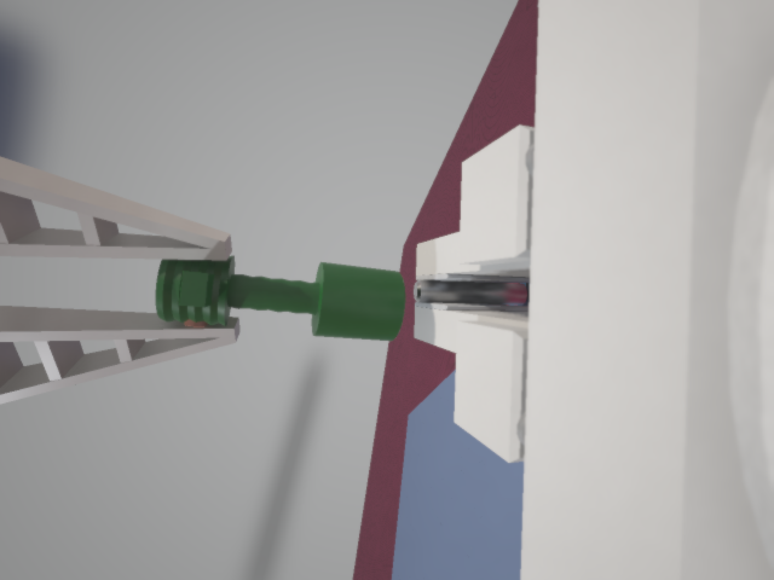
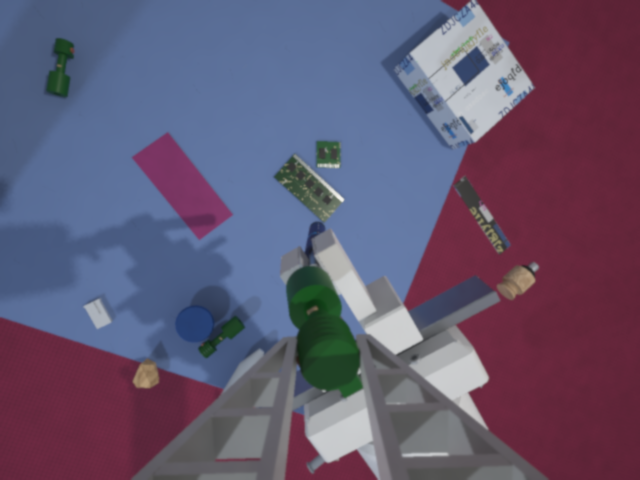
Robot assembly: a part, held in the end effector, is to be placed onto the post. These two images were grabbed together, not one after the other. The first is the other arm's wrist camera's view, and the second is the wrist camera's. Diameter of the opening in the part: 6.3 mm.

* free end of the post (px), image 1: (415, 291)
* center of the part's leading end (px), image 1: (393, 305)
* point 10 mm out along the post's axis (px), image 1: (378, 289)
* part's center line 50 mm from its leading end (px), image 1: (175, 285)
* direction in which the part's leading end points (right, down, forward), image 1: [0.95, 0.10, 0.30]
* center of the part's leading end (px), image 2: (309, 287)
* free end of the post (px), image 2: (314, 271)
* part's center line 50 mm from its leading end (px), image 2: (330, 361)
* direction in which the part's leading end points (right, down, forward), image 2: [-0.13, -0.26, 0.96]
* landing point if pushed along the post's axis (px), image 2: (309, 283)
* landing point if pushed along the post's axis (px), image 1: (417, 306)

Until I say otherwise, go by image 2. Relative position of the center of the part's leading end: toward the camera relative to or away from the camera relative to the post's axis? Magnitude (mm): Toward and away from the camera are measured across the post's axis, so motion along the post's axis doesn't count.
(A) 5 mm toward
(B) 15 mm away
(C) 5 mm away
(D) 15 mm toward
C

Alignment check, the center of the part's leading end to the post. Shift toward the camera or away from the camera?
toward

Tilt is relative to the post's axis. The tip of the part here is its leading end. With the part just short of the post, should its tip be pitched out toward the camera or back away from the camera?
Back away from the camera

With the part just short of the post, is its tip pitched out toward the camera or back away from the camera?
Out toward the camera

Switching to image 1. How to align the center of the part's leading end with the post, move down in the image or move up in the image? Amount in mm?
up, 4 mm

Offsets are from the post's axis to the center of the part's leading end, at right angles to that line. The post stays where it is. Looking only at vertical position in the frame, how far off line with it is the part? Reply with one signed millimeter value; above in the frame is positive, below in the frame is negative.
-4 mm
